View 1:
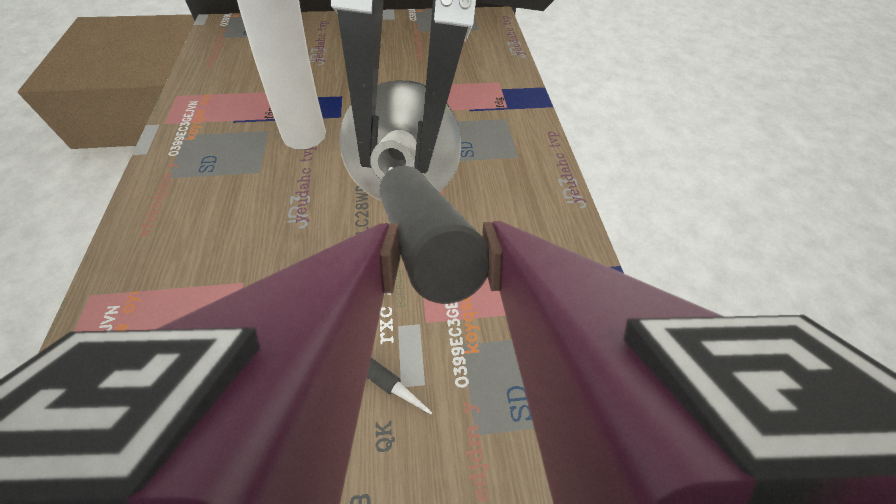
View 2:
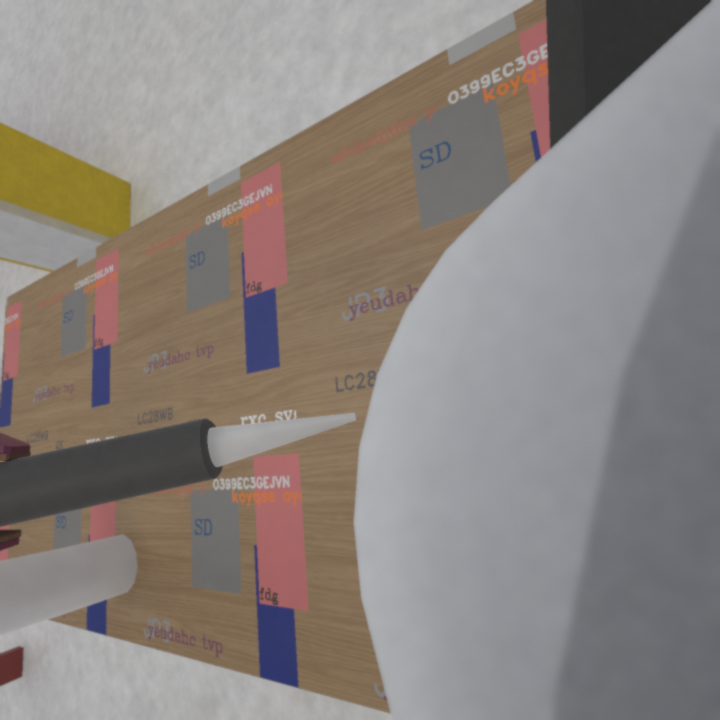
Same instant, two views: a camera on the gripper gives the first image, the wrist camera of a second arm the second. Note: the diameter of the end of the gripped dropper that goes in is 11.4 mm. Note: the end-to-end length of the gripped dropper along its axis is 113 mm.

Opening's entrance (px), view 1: (391, 162)
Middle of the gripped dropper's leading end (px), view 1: (391, 169)
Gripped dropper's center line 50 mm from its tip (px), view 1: (406, 195)
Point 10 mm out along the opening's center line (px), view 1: (389, 166)
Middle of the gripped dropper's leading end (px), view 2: (355, 416)
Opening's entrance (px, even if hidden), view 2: (377, 415)
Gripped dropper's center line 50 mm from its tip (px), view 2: (184, 453)
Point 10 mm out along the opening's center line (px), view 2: (342, 415)
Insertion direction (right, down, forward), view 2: [1.00, 0.00, 0.02]
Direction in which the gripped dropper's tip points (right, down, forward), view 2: [0.98, -0.21, 0.07]
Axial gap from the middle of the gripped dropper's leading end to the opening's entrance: 6.2 mm
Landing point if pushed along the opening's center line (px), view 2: (376, 416)
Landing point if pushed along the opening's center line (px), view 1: (392, 166)

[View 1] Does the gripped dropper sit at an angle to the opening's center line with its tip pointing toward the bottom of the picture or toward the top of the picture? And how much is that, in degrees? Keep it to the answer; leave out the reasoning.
Down, 1°

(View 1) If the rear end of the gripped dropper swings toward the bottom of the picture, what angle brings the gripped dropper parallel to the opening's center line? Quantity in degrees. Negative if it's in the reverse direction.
1

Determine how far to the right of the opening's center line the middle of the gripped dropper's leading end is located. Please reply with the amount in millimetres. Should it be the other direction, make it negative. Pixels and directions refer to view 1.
0.2

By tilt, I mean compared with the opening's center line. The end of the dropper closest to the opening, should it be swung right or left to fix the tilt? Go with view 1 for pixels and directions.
It should be swung right.

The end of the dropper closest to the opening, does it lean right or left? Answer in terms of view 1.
It leans left.

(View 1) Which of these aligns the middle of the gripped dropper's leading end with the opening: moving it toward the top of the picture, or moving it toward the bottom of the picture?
Up

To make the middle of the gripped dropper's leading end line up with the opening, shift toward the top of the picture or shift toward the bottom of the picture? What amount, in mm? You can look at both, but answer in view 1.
Up, 2.1 mm
